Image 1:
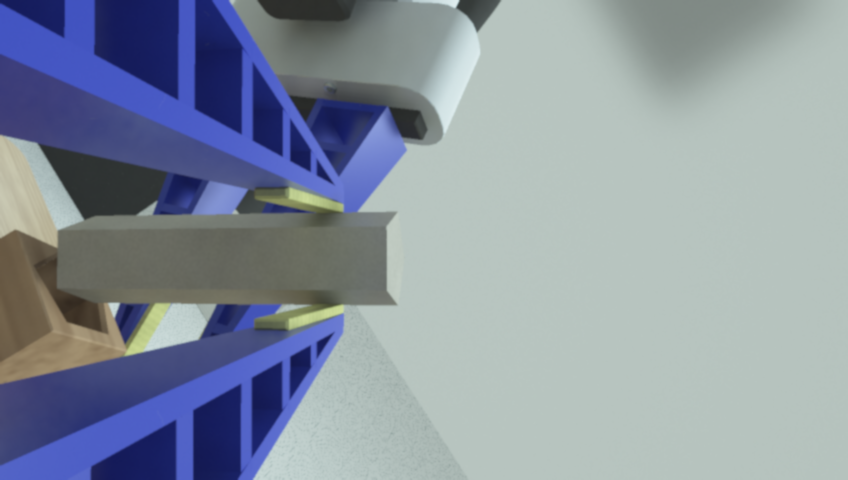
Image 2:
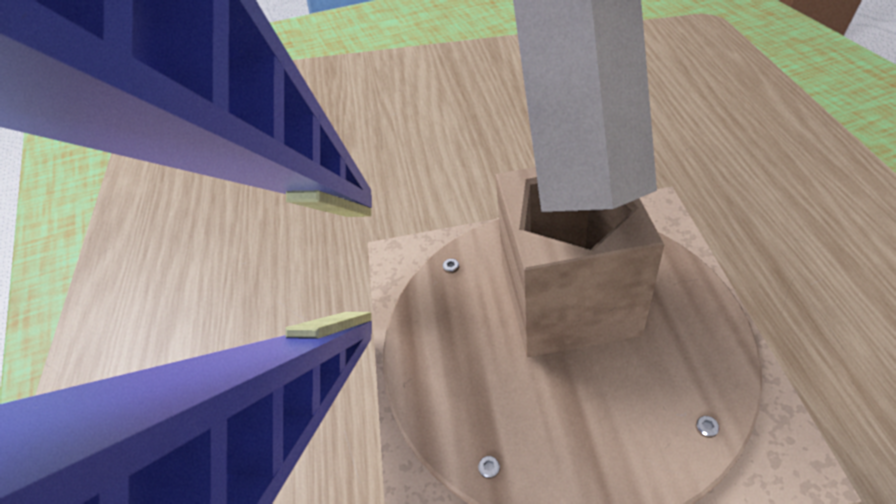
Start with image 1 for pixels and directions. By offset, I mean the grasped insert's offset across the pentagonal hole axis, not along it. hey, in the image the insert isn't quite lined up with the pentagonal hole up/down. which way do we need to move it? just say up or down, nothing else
down

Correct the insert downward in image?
Yes

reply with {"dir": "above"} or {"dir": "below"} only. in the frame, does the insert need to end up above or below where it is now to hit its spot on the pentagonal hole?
{"dir": "below"}

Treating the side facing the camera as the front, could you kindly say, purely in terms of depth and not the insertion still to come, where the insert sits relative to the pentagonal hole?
Behind it

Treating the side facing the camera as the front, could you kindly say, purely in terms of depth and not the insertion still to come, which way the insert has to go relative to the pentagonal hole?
Toward the front

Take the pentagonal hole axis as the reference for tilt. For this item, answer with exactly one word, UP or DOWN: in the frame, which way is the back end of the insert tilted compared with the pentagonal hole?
DOWN

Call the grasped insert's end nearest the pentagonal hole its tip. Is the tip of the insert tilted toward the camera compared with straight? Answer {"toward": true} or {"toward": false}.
{"toward": false}

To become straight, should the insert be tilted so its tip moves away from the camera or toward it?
It should be tilted so its tip moves toward the camera.
